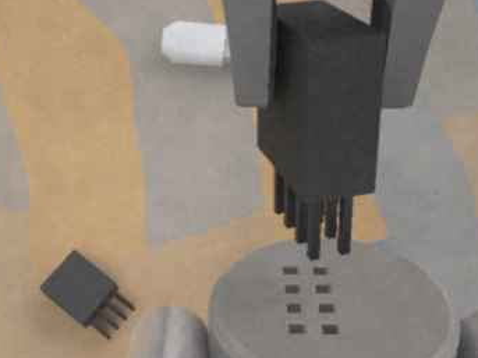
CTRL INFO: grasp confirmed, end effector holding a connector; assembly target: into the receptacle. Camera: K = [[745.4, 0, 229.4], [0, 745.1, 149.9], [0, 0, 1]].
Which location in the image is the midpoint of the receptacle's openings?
(308, 296)
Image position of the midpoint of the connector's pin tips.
(309, 231)
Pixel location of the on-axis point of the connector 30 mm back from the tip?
(315, 54)
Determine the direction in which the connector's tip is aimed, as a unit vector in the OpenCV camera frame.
[0.01, 0.91, 0.41]
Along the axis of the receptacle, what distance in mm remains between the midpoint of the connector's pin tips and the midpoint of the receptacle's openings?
9 mm
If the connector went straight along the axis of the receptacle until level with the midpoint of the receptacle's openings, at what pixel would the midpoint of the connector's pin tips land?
(306, 278)
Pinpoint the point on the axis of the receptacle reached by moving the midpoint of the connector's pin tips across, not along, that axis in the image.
(311, 248)
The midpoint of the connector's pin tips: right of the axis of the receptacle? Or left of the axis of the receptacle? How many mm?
Left, 1 mm
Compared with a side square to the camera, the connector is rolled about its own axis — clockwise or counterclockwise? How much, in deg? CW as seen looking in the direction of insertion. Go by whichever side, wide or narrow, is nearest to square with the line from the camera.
Counterclockwise, 23 degrees
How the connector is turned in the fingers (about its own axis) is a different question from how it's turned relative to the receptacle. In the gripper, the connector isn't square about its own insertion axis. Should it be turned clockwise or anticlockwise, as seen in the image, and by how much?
clockwise, 17°
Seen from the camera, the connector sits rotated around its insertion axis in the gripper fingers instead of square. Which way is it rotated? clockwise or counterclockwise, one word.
counterclockwise
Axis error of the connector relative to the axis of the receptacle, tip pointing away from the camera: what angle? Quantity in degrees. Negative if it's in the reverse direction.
-2
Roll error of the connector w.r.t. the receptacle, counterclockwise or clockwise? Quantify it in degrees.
Counterclockwise, 17 degrees
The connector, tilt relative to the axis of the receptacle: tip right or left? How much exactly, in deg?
Right, 1 degree
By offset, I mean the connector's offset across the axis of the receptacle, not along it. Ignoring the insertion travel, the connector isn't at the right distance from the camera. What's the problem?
It's too far from the camera.
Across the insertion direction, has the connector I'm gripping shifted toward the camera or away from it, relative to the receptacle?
It has shifted away from the camera.
